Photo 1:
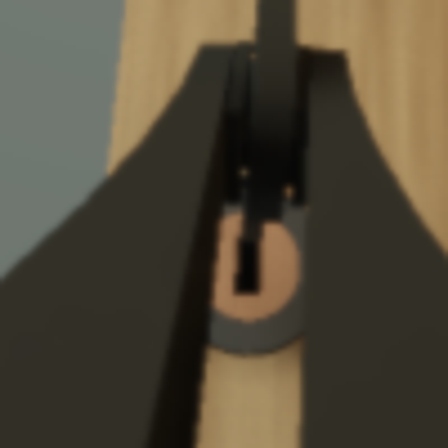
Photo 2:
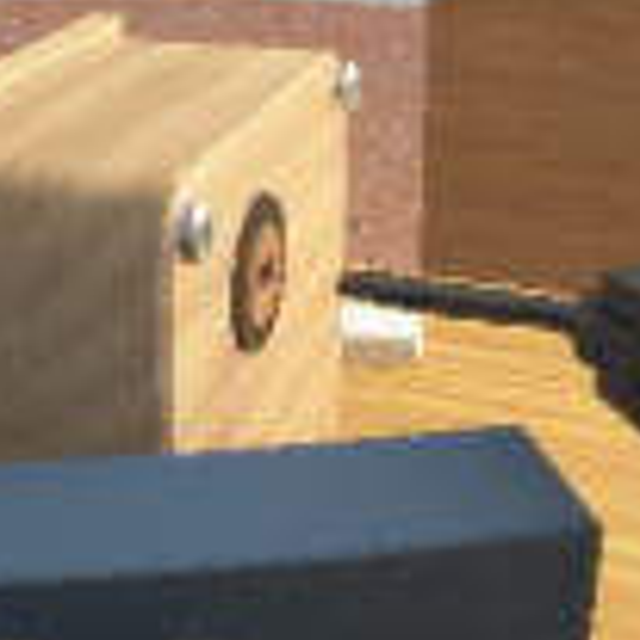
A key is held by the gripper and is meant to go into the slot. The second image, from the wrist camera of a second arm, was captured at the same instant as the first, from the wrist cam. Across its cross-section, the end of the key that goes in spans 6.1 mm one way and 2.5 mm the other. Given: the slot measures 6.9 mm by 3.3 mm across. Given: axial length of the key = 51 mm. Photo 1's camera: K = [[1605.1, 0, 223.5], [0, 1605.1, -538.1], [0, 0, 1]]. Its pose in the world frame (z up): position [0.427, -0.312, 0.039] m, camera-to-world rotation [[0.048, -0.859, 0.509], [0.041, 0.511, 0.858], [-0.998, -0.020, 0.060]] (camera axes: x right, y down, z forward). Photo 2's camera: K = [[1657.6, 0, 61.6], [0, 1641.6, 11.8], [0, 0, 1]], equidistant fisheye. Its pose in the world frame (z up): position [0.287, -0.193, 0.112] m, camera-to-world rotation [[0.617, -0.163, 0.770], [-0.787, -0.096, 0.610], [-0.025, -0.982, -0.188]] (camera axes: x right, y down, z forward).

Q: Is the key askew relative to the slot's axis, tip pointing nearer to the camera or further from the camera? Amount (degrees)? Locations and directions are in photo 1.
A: 0.5° further
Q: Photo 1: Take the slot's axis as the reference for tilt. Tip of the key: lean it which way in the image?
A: Right
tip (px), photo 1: (250, 233)
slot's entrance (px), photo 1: (248, 265)
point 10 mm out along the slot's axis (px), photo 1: (246, 232)
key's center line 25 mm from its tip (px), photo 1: (263, 143)
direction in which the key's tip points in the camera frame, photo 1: [-0.04, 0.71, 0.70]
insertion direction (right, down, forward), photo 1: [0.03, 0.72, 0.69]
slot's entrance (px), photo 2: (265, 273)
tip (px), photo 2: (338, 283)
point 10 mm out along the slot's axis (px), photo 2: (348, 282)
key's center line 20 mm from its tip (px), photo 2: (509, 310)
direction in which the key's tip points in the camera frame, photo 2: [-0.92, -0.12, 0.37]
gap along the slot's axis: 8.7 mm
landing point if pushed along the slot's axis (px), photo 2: (265, 276)
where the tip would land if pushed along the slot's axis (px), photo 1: (251, 262)
